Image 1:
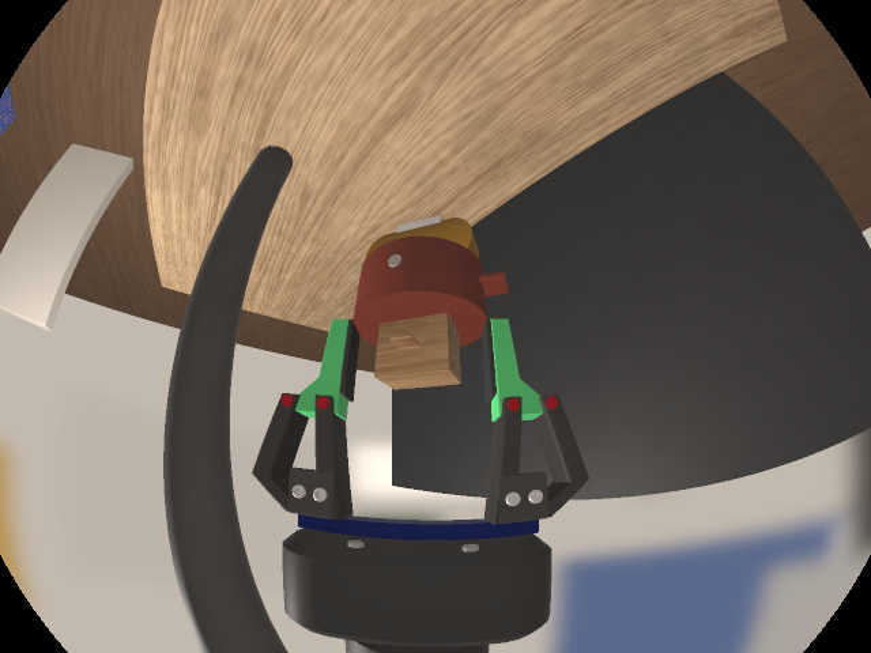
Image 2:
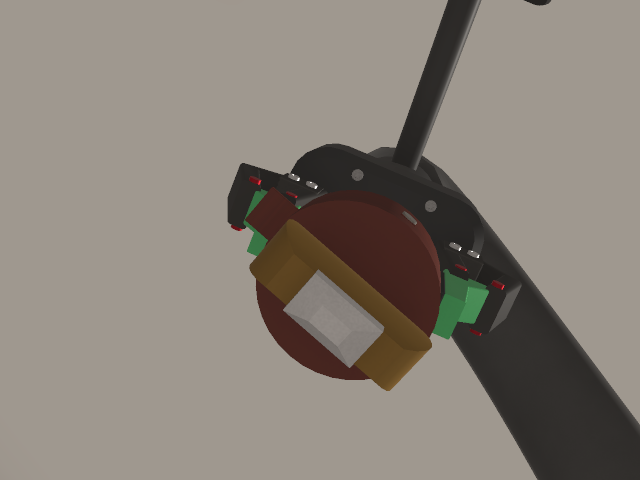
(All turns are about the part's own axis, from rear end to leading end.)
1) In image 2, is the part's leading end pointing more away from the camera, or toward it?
toward
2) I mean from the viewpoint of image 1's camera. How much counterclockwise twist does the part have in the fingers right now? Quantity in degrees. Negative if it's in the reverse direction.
18
